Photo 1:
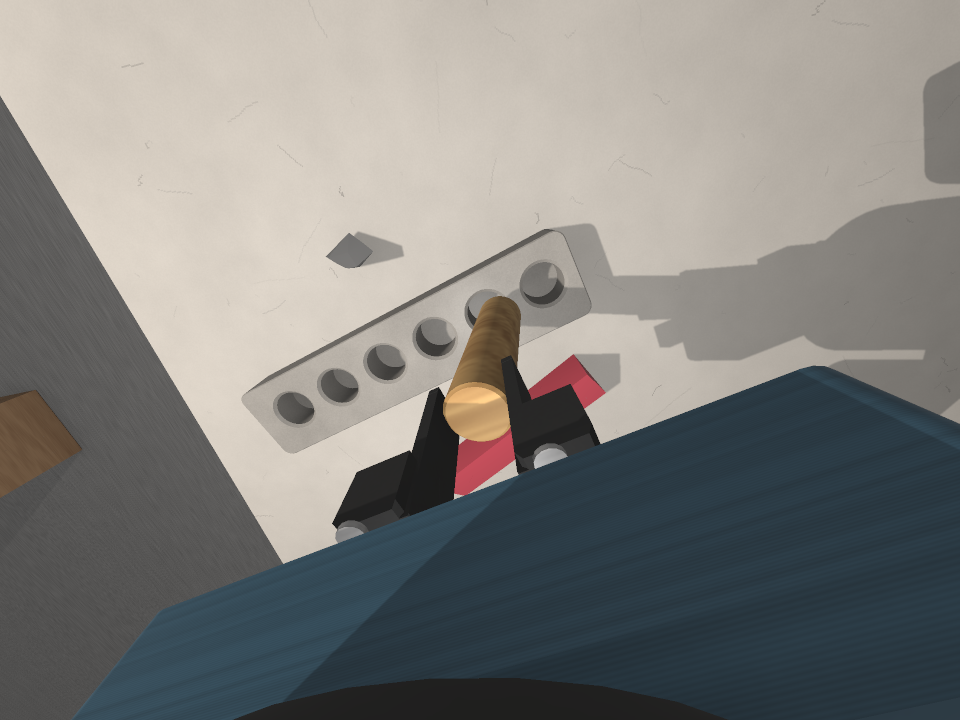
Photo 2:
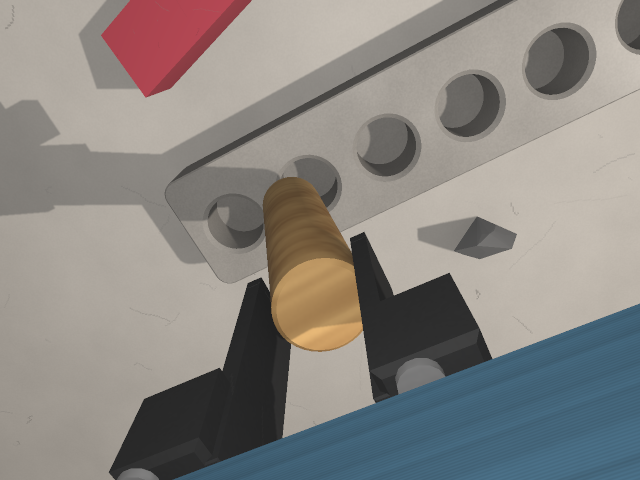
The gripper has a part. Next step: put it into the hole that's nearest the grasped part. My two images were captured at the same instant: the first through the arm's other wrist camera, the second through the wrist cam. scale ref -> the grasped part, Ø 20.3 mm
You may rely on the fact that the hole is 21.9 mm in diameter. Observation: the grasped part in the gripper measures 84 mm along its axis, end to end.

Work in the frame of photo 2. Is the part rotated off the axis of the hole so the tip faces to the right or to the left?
left
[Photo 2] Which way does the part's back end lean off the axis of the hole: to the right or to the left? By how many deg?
7° right
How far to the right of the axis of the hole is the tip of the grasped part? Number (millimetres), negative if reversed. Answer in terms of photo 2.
-5.5
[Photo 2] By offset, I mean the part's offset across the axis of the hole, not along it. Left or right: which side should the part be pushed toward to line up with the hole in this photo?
right
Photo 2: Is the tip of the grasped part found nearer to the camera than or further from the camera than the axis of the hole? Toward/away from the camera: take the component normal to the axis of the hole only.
further
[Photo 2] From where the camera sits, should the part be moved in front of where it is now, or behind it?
in front
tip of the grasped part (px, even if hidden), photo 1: (500, 315)
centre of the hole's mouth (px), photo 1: (487, 312)
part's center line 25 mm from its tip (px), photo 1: (495, 335)
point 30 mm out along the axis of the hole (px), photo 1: (489, 329)
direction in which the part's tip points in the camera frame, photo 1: [0.13, -0.45, 0.88]
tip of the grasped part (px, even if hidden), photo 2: (291, 204)
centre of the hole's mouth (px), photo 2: (308, 187)
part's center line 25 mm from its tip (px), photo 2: (297, 224)
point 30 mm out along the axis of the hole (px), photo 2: (306, 214)
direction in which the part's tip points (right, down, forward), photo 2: [-0.13, -0.31, 0.94]
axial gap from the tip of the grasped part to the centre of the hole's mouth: 14.0 mm
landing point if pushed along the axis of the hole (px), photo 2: (293, 193)
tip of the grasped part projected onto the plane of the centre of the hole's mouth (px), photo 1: (498, 308)
